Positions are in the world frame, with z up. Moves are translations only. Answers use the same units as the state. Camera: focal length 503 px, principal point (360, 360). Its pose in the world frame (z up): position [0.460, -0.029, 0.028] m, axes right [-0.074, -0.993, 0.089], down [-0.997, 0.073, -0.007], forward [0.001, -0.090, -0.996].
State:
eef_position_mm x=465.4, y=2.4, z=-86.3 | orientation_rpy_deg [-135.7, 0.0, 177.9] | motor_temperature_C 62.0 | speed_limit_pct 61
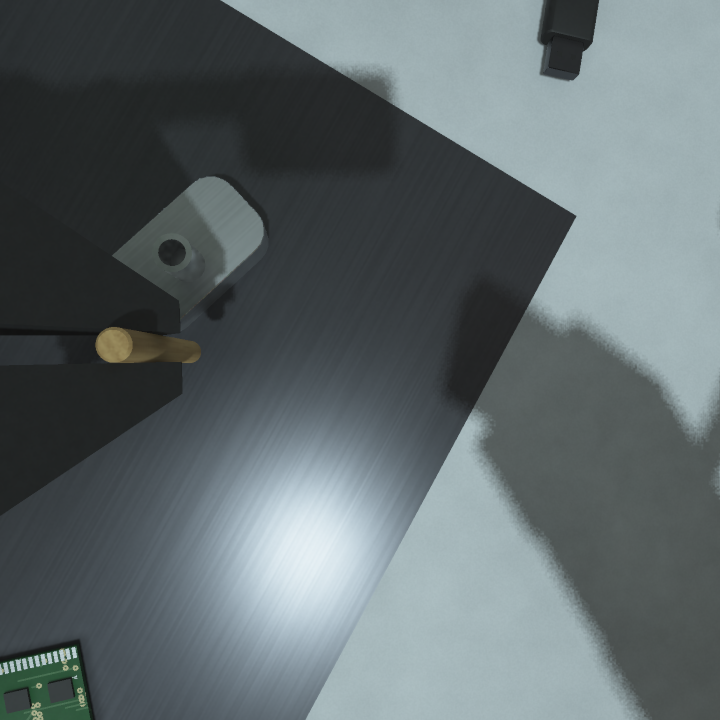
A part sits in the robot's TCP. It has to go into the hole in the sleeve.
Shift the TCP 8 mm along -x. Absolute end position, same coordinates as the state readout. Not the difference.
x=457.4, y=2.4, z=-86.3
